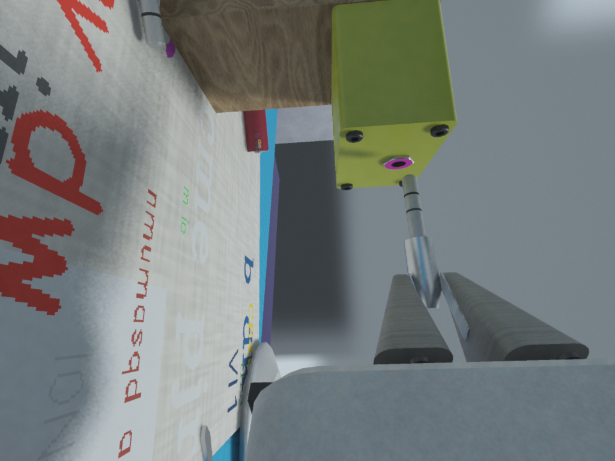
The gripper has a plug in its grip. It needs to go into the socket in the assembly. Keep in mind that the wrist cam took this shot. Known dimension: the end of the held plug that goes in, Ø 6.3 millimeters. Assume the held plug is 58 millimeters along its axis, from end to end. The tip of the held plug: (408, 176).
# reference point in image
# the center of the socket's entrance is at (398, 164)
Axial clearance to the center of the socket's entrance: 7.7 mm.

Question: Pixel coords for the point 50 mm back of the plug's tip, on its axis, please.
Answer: (425, 289)

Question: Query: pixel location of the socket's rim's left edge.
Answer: (391, 165)

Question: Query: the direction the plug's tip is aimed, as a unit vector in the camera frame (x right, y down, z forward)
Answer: [-0.03, -0.94, 0.34]

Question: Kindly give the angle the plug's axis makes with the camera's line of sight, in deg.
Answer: 63 degrees

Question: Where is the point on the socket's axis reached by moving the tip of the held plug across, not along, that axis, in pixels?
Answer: (400, 180)

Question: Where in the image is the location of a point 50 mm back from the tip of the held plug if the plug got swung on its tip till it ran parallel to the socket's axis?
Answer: (421, 291)

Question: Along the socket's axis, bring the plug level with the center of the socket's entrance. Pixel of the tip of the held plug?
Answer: (407, 160)

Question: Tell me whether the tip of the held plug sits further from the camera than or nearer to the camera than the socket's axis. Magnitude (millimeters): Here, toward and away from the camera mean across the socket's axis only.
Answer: nearer, 2.7 mm

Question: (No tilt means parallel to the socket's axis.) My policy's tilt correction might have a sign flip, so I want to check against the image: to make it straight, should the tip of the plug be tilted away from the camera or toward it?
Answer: The tip should be tilted toward the camera.

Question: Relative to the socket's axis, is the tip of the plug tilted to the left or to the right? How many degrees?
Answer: left, 2 degrees

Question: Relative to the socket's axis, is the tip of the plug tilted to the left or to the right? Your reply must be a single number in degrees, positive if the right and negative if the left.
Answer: -2

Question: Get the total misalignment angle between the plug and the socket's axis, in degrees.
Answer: 8 degrees
